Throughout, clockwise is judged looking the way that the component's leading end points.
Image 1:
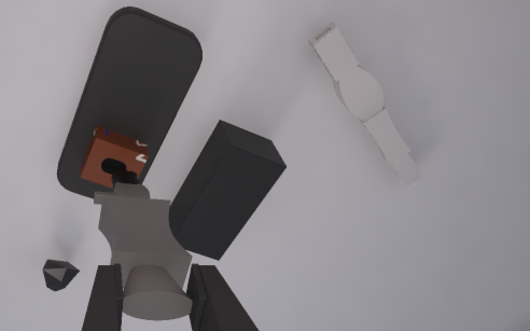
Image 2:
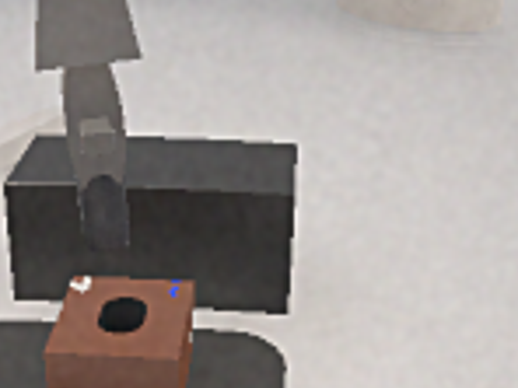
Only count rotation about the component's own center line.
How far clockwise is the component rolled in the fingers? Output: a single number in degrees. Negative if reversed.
6.8
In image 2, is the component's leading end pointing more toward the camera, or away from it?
away
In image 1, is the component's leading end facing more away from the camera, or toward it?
away
